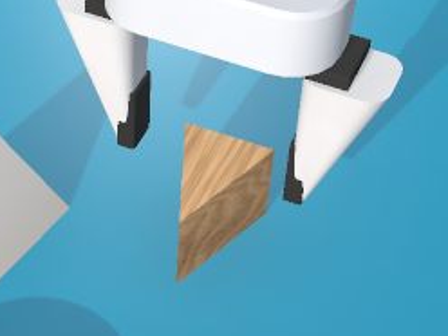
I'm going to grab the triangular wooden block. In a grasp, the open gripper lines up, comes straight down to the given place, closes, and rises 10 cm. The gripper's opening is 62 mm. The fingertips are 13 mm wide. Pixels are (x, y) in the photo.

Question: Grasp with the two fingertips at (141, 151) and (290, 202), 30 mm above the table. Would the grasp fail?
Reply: No
